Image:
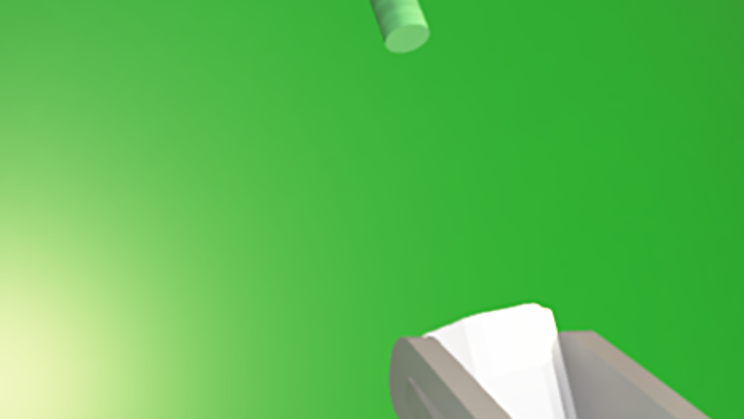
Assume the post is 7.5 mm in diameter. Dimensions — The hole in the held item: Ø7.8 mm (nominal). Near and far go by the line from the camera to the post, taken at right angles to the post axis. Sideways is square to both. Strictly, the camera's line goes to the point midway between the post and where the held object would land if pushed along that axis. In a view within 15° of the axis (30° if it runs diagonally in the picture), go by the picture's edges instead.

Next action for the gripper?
Tilt the held item's rear end 5 degrees to the near side, pivoting on its leading end. Move the held item 3 mm right and 2 mm to the near side. Then push it straight on.
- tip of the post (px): (407, 38)
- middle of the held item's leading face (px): (480, 327)
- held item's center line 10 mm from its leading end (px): (497, 396)
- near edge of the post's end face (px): (402, 26)
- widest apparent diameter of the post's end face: 46 px
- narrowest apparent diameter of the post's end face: 26 px
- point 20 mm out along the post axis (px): (445, 144)
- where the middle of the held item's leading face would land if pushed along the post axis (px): (394, 50)
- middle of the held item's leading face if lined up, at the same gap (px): (497, 318)
